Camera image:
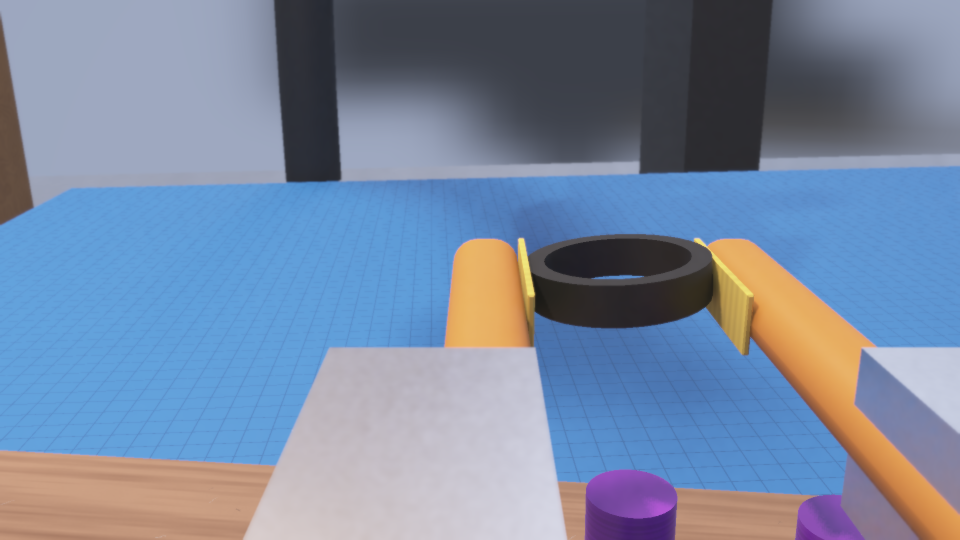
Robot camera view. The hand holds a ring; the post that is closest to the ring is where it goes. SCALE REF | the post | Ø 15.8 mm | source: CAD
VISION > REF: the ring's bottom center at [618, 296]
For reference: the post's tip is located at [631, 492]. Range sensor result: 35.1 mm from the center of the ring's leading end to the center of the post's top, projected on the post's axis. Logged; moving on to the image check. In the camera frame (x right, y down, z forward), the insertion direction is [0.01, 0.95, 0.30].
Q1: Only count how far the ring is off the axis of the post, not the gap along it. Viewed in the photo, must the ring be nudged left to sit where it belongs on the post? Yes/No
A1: No
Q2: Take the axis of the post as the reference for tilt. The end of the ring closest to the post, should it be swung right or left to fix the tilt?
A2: It should be swung left.
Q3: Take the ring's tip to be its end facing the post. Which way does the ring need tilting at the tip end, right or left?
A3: Left
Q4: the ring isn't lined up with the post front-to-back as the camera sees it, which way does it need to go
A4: forward, toward the camera
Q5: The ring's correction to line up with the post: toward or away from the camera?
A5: Toward
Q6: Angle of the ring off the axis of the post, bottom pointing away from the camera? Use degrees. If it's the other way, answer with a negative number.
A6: -0.3
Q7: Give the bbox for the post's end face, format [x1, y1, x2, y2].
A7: [585, 469, 677, 518]
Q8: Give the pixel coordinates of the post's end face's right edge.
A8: [677, 496]
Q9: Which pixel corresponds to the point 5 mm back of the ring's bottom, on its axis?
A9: [617, 268]
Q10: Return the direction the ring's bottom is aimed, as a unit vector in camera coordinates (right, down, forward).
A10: [0.08, 0.96, 0.28]
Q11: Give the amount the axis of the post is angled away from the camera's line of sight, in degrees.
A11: 58.7
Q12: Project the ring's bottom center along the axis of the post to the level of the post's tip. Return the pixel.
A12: [612, 482]
